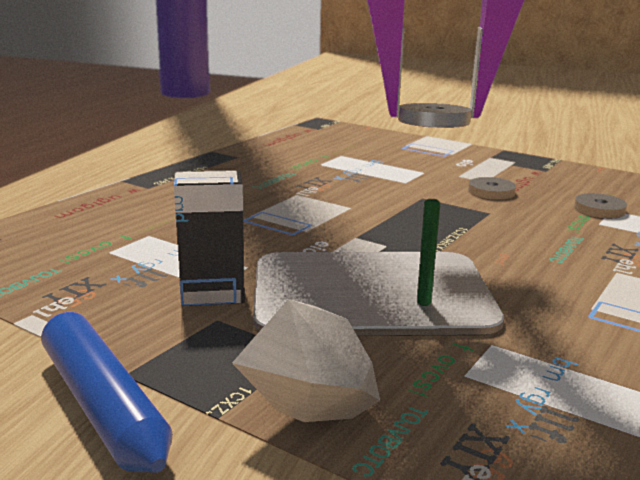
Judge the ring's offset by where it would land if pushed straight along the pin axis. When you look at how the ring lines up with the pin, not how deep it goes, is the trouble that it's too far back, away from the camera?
Yes
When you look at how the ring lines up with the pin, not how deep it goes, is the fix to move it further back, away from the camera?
No
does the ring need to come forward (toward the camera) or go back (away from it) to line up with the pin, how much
forward, 14 mm
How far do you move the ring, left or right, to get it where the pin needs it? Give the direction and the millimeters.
2 mm right
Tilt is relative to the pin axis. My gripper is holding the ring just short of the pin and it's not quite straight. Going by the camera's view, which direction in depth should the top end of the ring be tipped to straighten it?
Toward the camera
